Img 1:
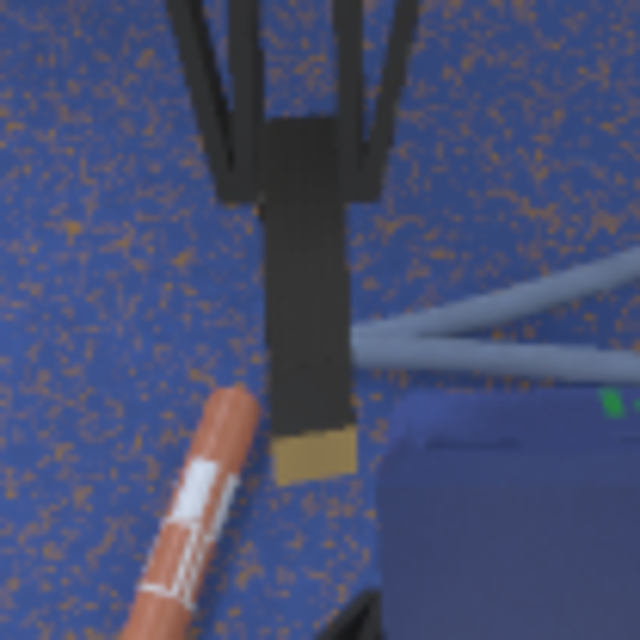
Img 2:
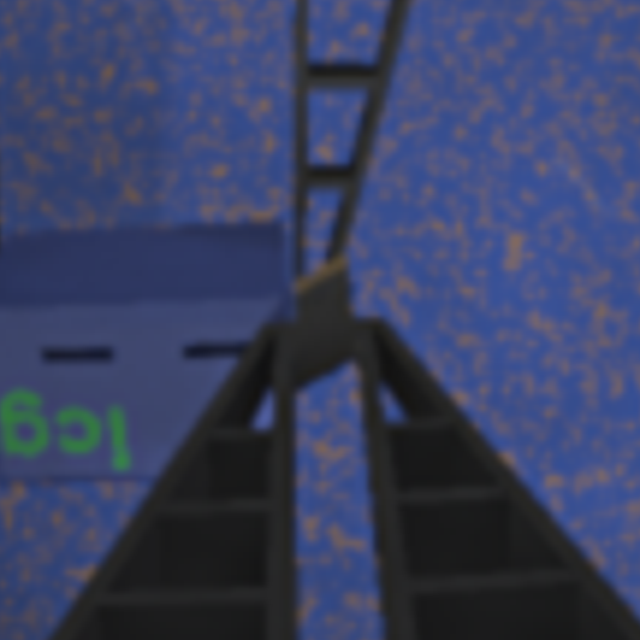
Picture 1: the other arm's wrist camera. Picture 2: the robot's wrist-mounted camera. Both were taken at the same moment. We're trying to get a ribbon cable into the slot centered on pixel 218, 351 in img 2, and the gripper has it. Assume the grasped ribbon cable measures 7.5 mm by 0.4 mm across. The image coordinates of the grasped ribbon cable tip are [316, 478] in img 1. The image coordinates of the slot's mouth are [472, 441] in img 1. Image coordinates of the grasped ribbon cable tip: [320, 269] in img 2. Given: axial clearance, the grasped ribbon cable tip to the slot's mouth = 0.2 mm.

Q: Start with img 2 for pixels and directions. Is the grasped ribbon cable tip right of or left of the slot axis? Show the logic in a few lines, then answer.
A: Leading end at [320, 269], slot at [218, 351]
Gap along the axis ≈ 0.2 mm
Pushed straight in, it lands at [320, 268]
Its miss has a component of 99.1 px right
Scale that way ≈ 8.29 px/mm
Offset = 99.1 / 8.29 = 12.0 mm
Answer: right

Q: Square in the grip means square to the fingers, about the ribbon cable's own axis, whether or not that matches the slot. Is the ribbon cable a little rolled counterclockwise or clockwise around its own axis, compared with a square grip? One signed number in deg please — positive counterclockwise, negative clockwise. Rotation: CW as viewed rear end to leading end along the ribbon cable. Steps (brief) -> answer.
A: Across its leading end, its midline runs from [293, 284] to [347, 254]
Square in the fingers, that would run from [289, 271] to [351, 267]
So it's rolled about 28° counterclockwise
Answer: 28

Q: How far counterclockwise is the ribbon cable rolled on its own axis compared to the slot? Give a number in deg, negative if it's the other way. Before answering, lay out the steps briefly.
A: Across its leading end, its midline runs from [293, 284] to [347, 254]
Matched to the slot, that would run from [289, 271] to [351, 267]
So it's rolled about 28° counterclockwise
Answer: 28

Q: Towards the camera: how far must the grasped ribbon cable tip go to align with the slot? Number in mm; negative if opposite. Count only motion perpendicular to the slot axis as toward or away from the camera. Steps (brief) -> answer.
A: Img 2: leading end at [320, 269], slot at [218, 351]
Img 1: leading end at [316, 478], slot at [472, 441]
Let g be the gap along the axis, d the offset away from img 2's camera, and s the offset to the right in img 2
s ≈ 12.0 mm
In img 2 it looks -11.1 mm out along the axis: 0.41 g + 0.91 d - 0.07 s = -11.1
In img 1 it looks -2.9 mm out along the axis: 0.95 g + 0.3 d + 0.03 s = -2.9
Solving: g = 0.2 mm, d = -11.3 mm
Answer: -11.3
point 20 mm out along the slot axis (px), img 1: [468, 221]
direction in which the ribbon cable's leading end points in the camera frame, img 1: [0.00, 0.97, 0.25]
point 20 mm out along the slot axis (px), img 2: [210, 424]
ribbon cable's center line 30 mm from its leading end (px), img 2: [326, 374]
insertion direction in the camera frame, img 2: [-0.03, -0.24, 0.97]
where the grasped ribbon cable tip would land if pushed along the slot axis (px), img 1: [316, 480]
